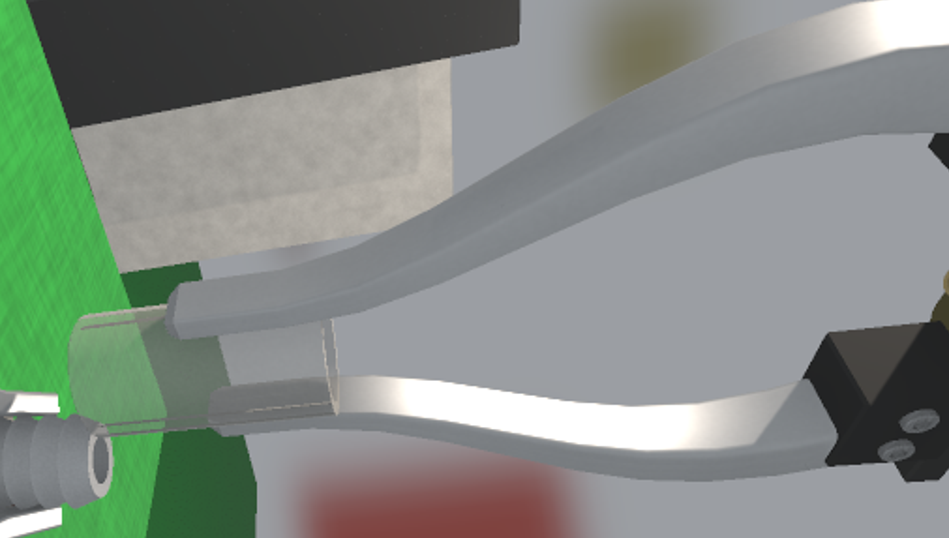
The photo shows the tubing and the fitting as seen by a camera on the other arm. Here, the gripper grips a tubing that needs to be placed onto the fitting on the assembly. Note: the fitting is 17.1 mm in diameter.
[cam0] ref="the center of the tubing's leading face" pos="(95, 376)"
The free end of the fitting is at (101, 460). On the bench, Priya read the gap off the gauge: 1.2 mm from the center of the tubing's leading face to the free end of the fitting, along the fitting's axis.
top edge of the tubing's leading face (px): (89, 315)
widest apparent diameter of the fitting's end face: 74 px
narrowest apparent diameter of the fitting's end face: 25 px
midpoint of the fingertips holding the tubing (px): (191, 366)
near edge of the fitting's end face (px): (87, 462)
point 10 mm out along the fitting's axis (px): (155, 458)
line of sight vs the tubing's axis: 66.4°
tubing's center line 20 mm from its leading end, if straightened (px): (209, 371)
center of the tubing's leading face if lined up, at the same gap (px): (107, 459)
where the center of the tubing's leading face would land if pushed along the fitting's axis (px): (88, 376)
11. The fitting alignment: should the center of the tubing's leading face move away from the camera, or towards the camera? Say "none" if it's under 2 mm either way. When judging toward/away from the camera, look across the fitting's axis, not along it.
away
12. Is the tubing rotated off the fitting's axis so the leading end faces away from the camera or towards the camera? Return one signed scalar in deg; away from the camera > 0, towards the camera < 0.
4.3
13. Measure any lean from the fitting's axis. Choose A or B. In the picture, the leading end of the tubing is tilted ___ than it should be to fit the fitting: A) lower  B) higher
A
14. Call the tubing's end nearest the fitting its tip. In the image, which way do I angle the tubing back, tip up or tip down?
Tip up
